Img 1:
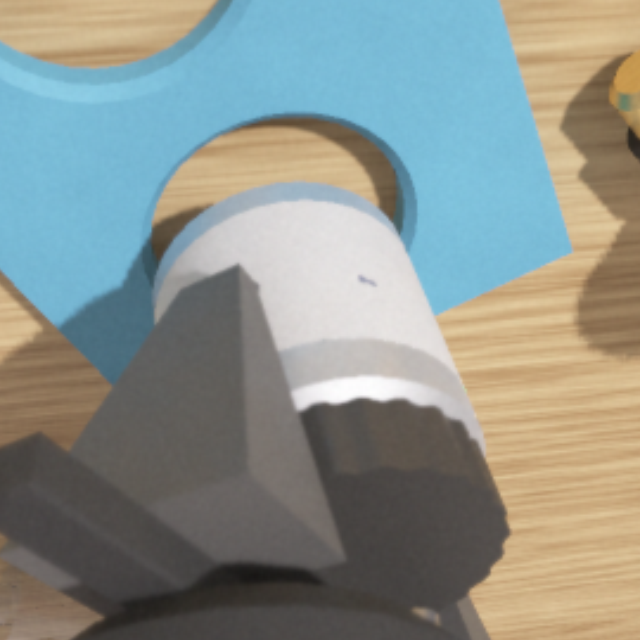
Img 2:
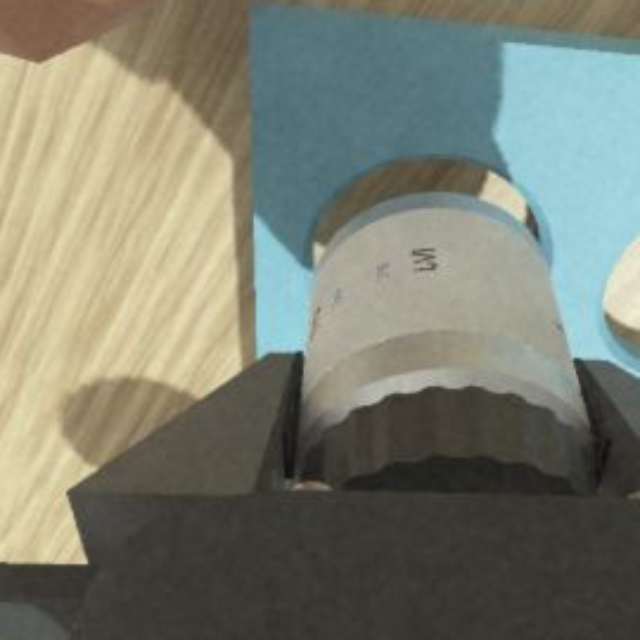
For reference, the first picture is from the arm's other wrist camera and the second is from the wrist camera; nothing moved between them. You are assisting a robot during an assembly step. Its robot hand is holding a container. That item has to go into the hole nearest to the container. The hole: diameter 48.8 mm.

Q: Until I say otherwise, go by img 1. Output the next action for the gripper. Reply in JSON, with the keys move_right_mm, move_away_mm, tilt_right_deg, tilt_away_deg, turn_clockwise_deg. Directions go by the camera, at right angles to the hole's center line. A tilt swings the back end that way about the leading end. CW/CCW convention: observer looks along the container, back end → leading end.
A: {"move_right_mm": 2.5, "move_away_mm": -1.0, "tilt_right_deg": 0, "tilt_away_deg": 0, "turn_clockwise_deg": 0}
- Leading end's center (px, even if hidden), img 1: [278, 285]
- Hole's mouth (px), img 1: [280, 240]
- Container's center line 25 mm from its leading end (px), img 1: [304, 382]
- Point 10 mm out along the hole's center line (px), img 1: [290, 274]
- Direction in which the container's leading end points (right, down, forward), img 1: [-0.14, -0.74, 0.66]
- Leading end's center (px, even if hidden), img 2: [429, 291]
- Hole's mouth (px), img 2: [426, 270]
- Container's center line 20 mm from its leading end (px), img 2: [434, 358]
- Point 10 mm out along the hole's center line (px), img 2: [428, 299]
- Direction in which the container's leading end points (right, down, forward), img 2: [0.01, -0.72, 0.70]
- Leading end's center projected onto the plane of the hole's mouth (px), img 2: [426, 259]
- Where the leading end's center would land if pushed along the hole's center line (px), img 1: [268, 248]
